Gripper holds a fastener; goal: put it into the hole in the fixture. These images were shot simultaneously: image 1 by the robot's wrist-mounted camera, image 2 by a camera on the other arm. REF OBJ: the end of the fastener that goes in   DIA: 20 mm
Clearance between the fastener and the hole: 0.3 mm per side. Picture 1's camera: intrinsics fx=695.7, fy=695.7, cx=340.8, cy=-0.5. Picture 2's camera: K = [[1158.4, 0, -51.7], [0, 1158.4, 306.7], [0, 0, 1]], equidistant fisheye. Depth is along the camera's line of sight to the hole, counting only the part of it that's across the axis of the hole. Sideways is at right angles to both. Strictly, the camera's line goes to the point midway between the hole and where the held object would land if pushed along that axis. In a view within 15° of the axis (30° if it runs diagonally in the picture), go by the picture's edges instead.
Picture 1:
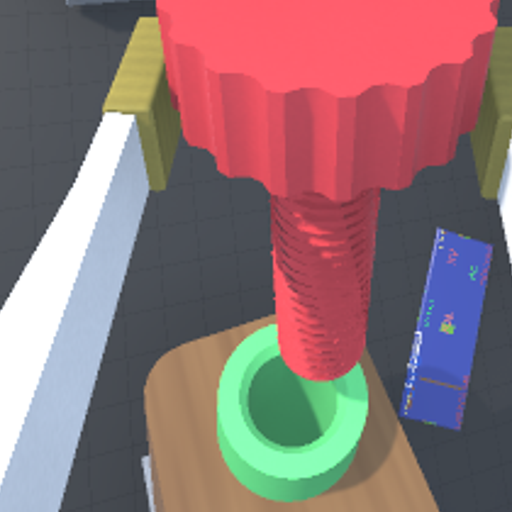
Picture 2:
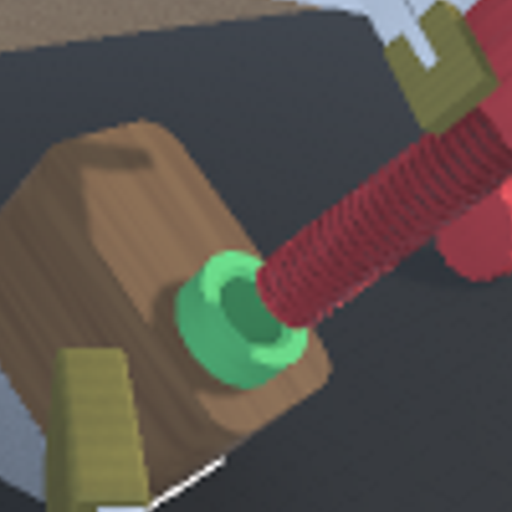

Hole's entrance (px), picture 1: (293, 393)
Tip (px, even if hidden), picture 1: (321, 338)
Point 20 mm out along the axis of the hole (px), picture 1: (301, 347)
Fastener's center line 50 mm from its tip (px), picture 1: (324, 190)
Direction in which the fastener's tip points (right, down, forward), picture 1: [-0.03, 0.81, 0.58]
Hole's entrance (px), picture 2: (256, 307)
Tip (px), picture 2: (283, 296)
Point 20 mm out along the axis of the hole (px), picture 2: (305, 265)
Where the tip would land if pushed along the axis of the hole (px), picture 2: (249, 325)
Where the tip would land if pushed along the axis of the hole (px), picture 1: (315, 369)

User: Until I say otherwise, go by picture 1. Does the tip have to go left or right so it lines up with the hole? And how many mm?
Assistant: Left, 3.9 mm

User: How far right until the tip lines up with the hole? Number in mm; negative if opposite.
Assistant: -3.9

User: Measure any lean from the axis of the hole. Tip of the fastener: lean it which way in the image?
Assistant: Left

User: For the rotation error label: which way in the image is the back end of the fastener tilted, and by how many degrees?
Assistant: Left, 5.2°

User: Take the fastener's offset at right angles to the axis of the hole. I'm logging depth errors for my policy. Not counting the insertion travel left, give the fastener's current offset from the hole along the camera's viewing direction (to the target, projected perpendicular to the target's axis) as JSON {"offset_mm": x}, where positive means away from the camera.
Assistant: {"offset_mm": 6.1}

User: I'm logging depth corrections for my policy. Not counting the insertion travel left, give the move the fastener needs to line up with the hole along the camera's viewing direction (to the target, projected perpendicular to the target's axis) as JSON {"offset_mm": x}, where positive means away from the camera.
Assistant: {"offset_mm": -6.1}

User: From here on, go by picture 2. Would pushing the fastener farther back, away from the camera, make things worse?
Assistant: No

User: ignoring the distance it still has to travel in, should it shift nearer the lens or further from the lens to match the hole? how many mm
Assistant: further from the lens, 6.9 mm
